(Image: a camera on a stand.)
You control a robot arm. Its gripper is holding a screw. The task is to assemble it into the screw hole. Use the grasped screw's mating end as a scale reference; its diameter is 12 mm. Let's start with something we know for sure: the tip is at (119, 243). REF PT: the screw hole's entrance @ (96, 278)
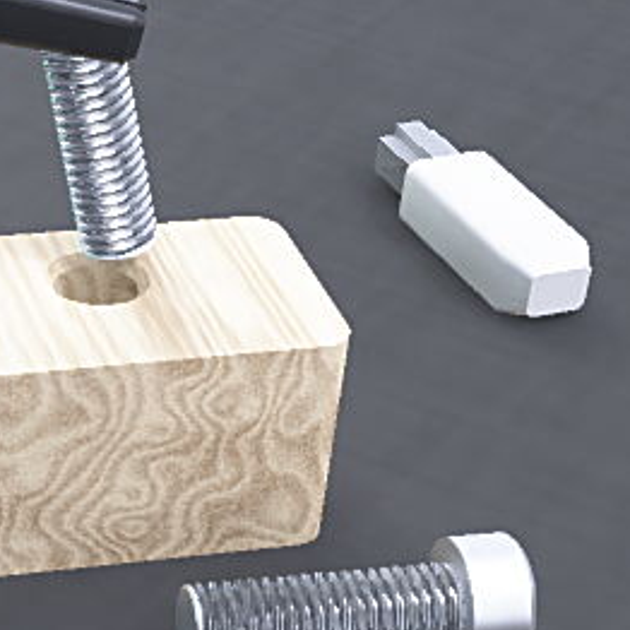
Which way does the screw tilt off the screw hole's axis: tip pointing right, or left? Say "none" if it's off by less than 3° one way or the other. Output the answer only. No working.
right

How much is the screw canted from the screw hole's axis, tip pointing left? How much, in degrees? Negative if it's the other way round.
-14

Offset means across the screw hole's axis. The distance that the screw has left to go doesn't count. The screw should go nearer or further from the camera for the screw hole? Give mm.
Nearer, 8 mm.

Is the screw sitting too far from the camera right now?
Yes

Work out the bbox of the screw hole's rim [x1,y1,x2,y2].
[53, 257, 139, 300]

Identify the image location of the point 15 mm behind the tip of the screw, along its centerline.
(102, 153)

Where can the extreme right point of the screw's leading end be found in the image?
(157, 237)

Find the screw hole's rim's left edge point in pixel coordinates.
(53, 275)

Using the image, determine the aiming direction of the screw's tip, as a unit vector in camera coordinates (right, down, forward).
[0.21, 0.77, 0.61]

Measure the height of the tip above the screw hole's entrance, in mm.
1

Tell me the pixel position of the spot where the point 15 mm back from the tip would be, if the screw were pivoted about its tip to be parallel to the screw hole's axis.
(127, 151)

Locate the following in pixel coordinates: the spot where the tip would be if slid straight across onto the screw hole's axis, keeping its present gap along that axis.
(97, 269)

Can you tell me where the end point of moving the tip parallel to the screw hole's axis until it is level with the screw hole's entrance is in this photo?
(119, 251)
